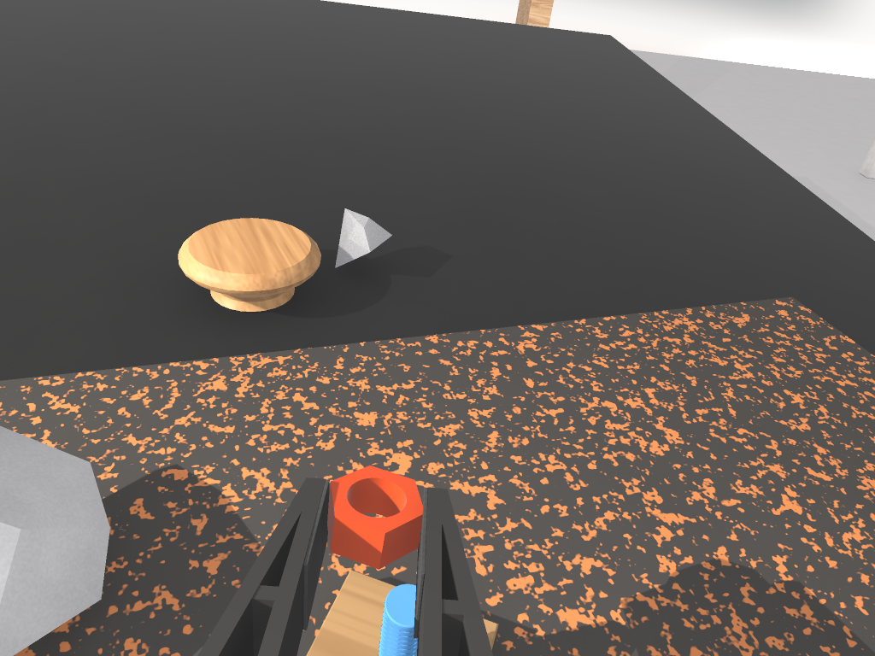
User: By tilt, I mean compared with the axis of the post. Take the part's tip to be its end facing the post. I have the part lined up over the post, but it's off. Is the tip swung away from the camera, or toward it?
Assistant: Toward the camera.
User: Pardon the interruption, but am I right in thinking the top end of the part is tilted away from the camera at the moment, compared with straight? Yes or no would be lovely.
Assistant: Yes
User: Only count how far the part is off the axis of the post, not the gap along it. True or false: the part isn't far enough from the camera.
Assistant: False
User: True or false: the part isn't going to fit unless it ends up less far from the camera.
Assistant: True
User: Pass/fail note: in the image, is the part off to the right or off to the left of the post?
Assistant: Off to the left
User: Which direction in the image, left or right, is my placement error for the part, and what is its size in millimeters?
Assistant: Left, 8.9 mm
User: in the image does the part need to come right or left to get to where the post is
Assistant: right
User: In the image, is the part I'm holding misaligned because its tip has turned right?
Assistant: No
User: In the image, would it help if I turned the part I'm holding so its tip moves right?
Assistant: Yes
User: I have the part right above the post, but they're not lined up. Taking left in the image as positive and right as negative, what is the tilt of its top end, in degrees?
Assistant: -2.3°
